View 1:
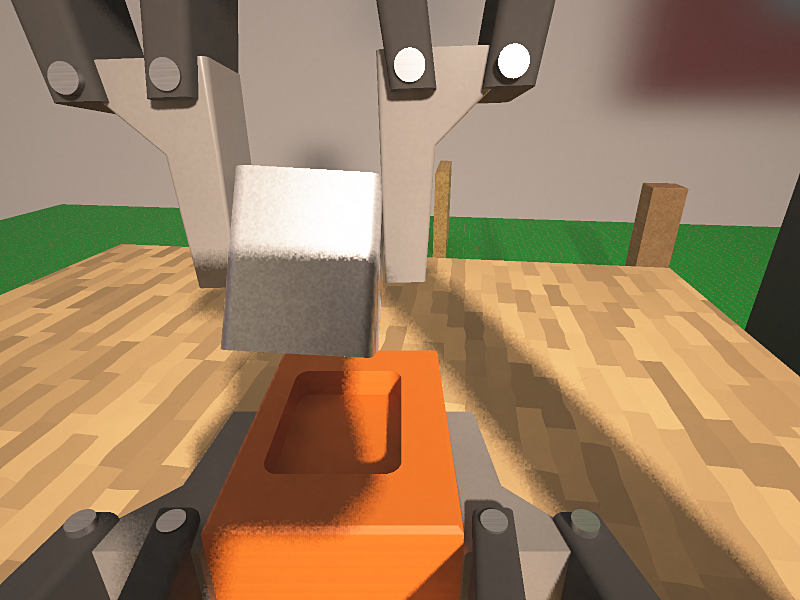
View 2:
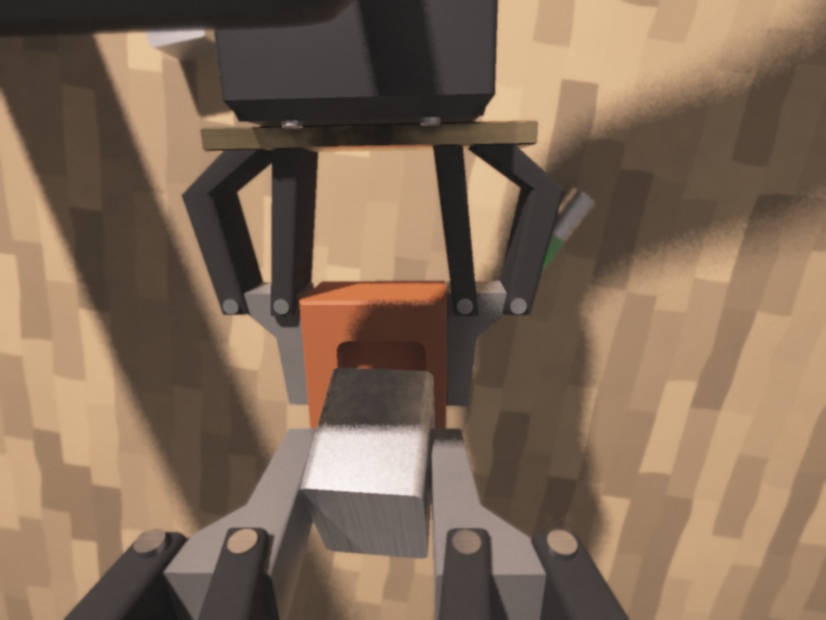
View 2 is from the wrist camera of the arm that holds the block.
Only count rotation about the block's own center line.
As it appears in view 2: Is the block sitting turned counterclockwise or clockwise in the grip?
Counterclockwise
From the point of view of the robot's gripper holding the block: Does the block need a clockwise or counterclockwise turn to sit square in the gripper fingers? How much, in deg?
Clockwise, 2 degrees
